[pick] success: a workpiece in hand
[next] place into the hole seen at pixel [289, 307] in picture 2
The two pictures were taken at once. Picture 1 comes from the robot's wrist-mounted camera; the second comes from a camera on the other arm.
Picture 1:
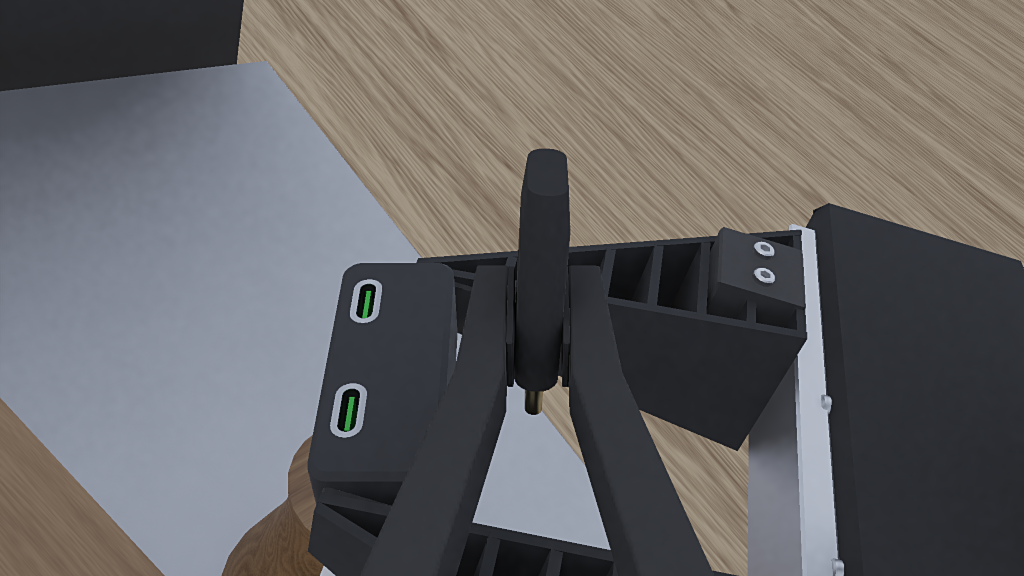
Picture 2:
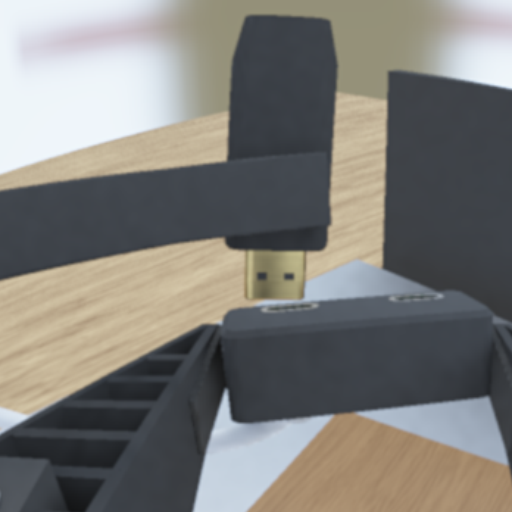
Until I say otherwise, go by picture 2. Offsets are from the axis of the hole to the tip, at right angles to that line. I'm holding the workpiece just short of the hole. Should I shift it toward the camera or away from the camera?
I should shift it away from the camera.

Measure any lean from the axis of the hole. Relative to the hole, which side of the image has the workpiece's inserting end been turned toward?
Left

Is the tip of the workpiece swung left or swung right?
It's swung left.

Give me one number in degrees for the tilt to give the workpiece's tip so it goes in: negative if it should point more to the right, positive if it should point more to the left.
-6°

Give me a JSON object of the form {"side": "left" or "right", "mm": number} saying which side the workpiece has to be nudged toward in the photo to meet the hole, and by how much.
{"side": "right", "mm": 2}

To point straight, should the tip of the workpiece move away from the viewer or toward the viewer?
toward

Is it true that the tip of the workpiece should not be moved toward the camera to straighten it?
No
